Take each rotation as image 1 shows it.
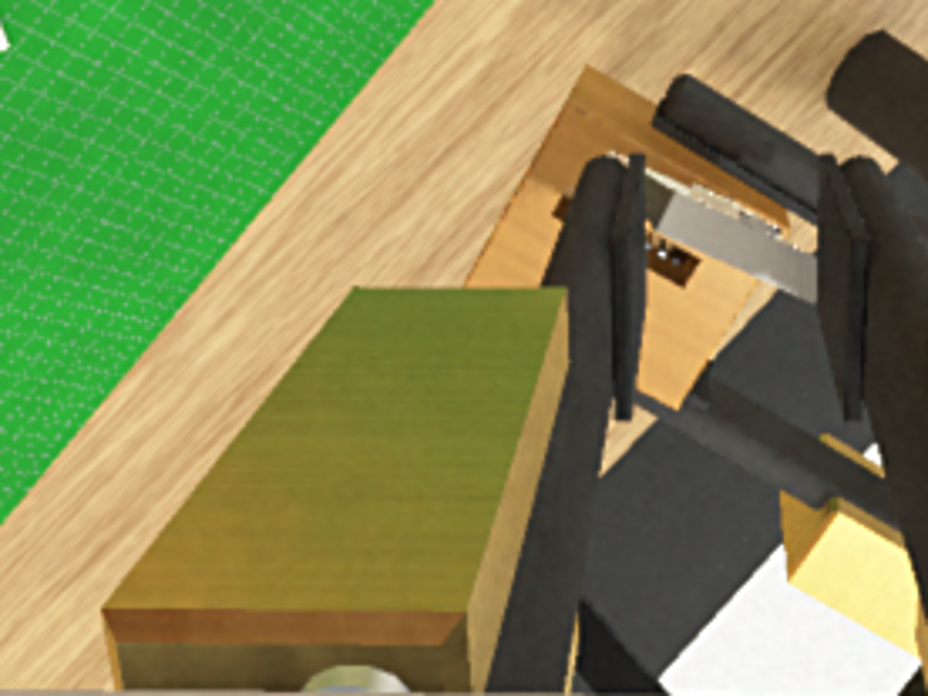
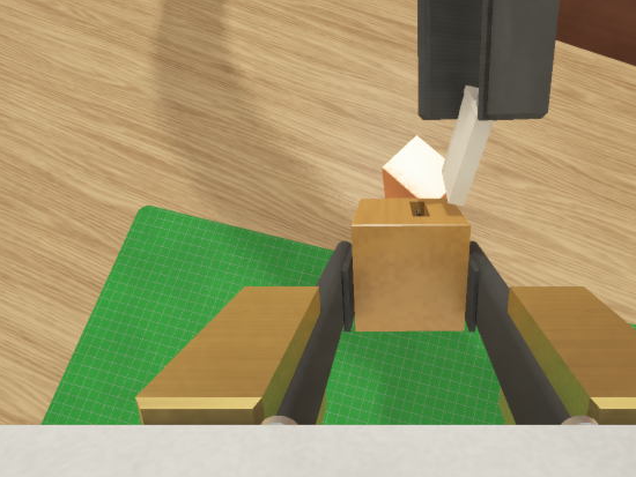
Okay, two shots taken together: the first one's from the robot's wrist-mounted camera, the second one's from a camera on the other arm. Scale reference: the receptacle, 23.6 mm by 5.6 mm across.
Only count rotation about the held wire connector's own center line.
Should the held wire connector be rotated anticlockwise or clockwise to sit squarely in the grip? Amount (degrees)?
Anticlockwise, 29°
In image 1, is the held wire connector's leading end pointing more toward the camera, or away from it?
Away
